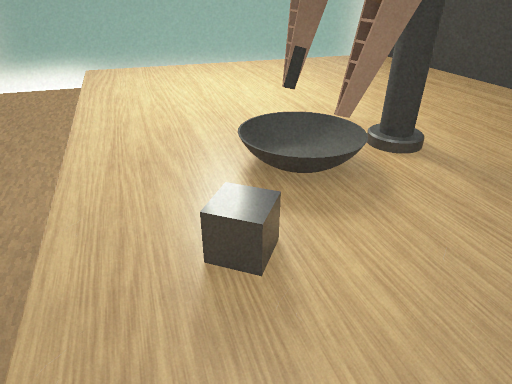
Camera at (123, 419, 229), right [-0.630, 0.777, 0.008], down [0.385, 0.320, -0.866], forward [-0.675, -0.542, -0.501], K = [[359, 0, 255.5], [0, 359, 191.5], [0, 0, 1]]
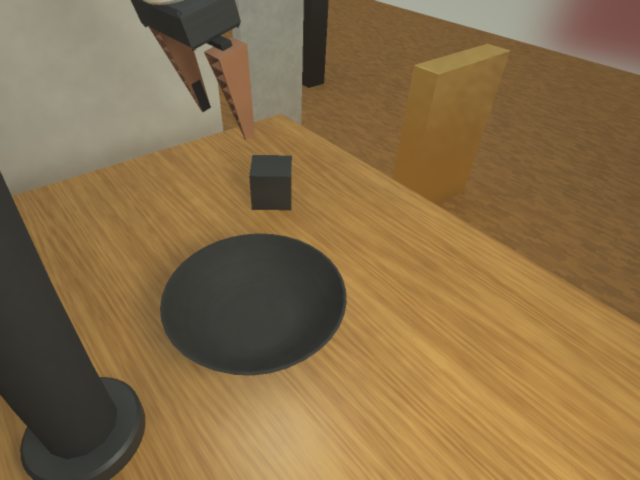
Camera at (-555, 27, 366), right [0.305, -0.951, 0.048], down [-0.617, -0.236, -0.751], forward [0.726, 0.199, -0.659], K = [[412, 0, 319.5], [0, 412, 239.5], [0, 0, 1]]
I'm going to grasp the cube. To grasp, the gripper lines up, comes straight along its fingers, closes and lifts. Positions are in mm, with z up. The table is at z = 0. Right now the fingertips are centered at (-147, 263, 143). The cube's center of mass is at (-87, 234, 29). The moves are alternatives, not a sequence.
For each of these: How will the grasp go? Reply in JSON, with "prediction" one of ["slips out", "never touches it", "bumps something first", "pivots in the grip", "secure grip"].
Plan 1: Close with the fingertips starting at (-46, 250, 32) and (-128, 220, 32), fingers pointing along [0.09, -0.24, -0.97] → {"prediction": "secure grip"}
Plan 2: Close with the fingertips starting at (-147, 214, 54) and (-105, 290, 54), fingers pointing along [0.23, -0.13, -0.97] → {"prediction": "slips out"}
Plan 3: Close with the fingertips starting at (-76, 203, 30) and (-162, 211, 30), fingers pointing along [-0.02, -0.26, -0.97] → {"prediction": "bumps something first"}
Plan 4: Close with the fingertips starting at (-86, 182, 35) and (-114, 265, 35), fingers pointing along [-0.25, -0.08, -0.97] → {"prediction": "secure grip"}
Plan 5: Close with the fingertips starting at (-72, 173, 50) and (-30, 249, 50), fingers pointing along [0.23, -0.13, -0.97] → {"prediction": "slips out"}
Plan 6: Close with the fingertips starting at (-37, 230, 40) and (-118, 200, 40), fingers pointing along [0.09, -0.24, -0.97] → {"prediction": "secure grip"}
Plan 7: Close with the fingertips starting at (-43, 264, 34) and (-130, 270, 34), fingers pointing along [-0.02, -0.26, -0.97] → {"prediction": "slips out"}
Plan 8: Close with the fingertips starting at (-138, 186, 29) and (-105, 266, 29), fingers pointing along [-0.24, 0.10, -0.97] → {"prediction": "bumps something first"}
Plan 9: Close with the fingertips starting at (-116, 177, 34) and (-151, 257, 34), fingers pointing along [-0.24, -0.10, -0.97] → {"prediction": "never touches it"}
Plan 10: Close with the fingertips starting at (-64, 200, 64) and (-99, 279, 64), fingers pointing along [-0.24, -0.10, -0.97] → {"prediction": "never touches it"}
